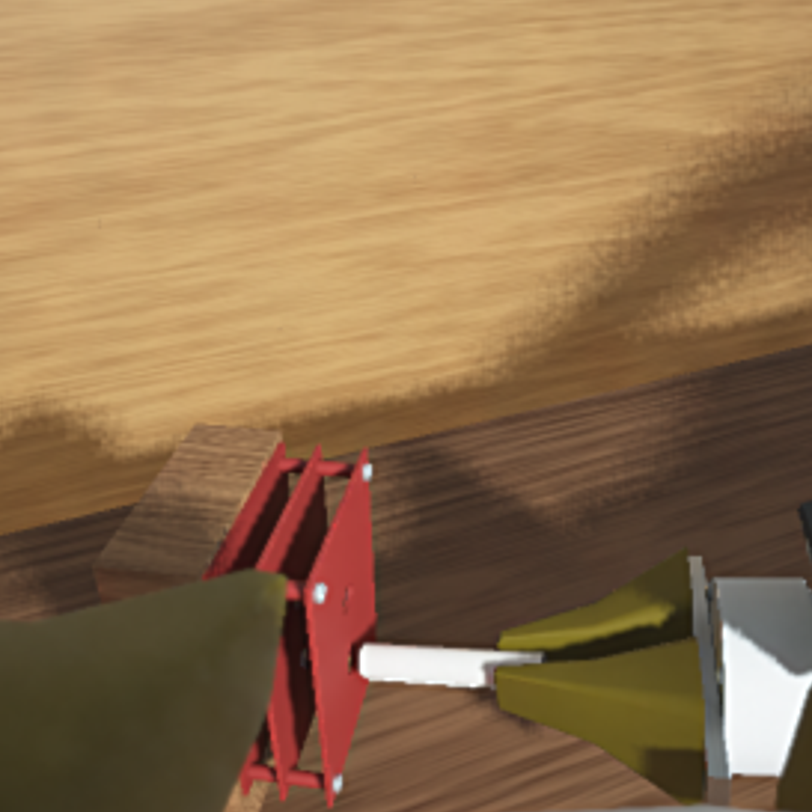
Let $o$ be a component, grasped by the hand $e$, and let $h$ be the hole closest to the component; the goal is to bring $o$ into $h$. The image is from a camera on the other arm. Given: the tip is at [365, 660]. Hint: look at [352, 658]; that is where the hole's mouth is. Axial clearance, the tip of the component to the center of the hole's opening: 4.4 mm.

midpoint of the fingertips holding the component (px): [498, 669]
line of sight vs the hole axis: 79°
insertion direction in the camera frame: [-0.98, -0.09, 0.15]
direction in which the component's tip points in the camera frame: [-0.95, -0.01, 0.30]
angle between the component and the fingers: 5°
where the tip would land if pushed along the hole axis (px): [352, 658]
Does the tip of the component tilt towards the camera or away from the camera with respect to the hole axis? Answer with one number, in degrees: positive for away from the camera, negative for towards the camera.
10
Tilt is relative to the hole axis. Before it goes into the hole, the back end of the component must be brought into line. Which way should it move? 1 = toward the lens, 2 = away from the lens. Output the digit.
2
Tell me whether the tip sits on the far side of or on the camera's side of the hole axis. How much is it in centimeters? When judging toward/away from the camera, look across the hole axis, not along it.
Unclear from this view: probably between 1.20 cm to the camera's side and 0.90 cm to the far side. A closer look or another angle would help.
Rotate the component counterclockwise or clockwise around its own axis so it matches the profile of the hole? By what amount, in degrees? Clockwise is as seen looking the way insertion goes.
Can't tell exactly from this view: probably between 21° clockwise and 14° counterclockwise. I'd look again from closer, or from another side.
